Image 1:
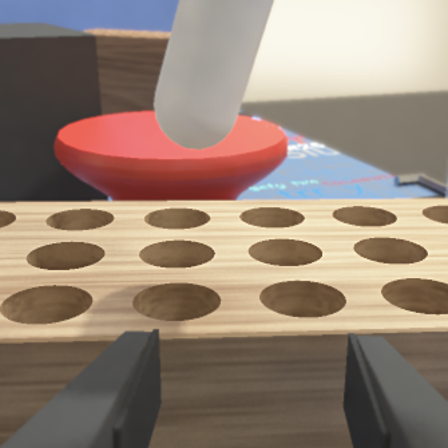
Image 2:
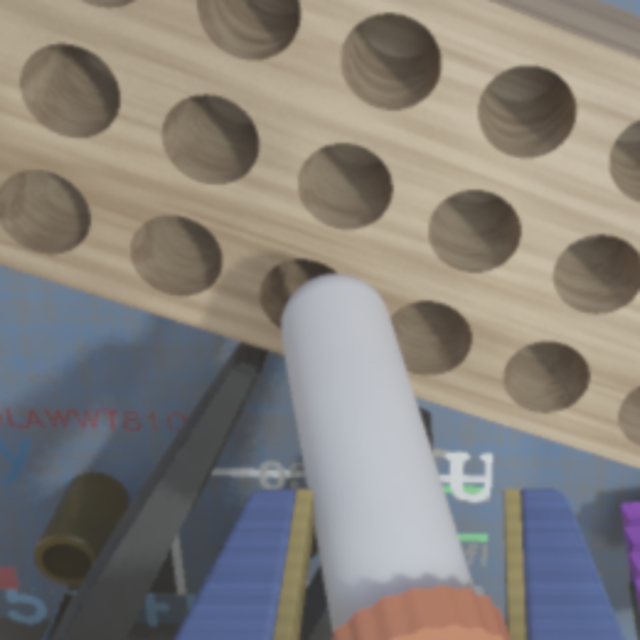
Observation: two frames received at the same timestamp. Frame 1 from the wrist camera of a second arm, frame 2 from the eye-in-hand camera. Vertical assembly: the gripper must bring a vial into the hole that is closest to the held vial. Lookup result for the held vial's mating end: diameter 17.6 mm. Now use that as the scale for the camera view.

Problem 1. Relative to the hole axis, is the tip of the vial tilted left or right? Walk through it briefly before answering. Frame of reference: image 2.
Tip at (328, 295)
50 mm back along its center line: (385, 532)
If it were straight, that would be at (276, 500)
The difference has a component of 114.9 px right
At about 7.85 px/mm, that's 114.9 / 7.85 = 14.6 mm
Its tail end leans asin(14.6 / 50) = 17° that way, so its tip points left
=> left

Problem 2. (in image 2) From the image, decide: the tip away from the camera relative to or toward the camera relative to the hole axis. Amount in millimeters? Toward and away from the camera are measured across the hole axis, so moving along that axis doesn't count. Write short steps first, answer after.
Image 2: tip at (328, 295), hole at (345, 187)
Image 1: tip at (184, 145), hole at (177, 253)
Let g be the gap along the axis, d the offset away from image 2's camera, and s the offset to the right in image 2
s ≈ 1.8 mm
In image 2 it looks 18.4 mm out along the axis: 0.43 g + 0.9 d - 0.01 s = 18.4
In image 1 it looks 22.9 mm out along the axis: 0.93 g - 0.37 d + 0.03 s = 22.9
Solving: g = 27.5 mm, d = 7.3 mm
=> away, 7.3 mm

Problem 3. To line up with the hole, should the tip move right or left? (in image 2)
left

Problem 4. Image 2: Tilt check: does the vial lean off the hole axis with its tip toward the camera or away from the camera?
toward

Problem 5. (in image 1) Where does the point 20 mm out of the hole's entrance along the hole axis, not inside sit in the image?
(174, 171)

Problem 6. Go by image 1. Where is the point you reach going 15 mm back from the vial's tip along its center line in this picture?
(205, 75)

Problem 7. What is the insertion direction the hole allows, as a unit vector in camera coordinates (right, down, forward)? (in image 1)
[-0.02, 0.89, 0.46]

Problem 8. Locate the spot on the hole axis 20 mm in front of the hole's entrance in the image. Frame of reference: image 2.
(332, 235)

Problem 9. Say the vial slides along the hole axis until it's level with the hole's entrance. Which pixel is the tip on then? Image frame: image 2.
(346, 222)

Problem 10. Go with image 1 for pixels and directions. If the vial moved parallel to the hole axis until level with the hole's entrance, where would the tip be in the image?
(187, 264)

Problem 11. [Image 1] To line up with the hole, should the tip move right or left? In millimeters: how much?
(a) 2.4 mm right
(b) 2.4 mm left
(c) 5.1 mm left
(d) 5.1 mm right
b

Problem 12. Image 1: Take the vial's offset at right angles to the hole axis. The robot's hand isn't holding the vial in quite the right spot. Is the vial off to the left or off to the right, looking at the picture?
It's off to the right.
